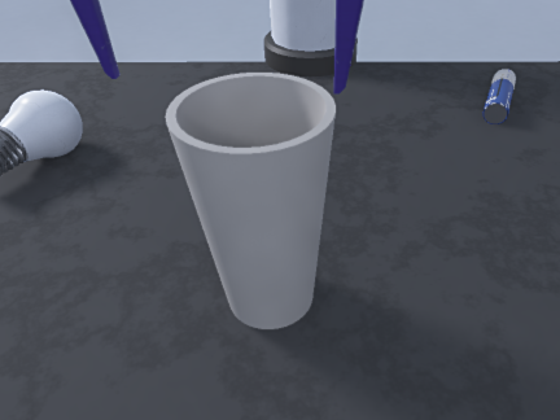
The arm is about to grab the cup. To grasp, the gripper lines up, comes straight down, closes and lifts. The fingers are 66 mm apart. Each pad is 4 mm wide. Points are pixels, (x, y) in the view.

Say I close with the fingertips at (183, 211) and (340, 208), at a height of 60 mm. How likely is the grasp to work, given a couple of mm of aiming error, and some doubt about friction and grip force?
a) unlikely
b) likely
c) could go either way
b
